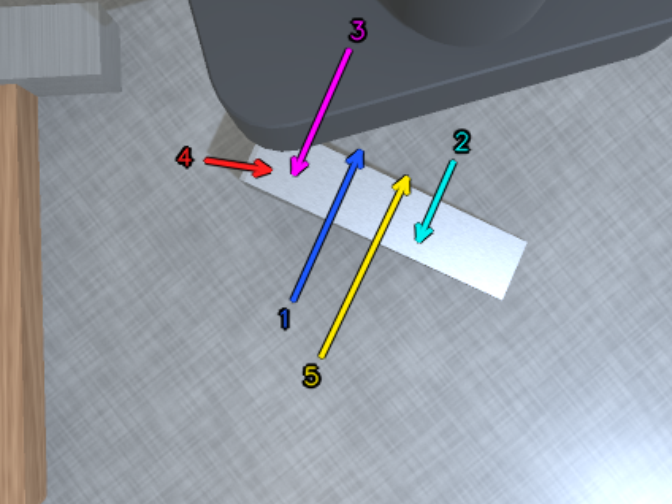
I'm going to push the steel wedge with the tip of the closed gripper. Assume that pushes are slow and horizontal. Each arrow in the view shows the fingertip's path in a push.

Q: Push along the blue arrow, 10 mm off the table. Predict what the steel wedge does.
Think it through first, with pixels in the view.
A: The push goes from (293, 299) to (359, 152).
In the view, it goes mostly up.
The center of mass is at (353, 198).
The push's line passes left of the center of mass.
Pushing up, left of the center of mass, turns it clockwise.
Answer: It slides, and turns clockwise by about 25° (seen from above).
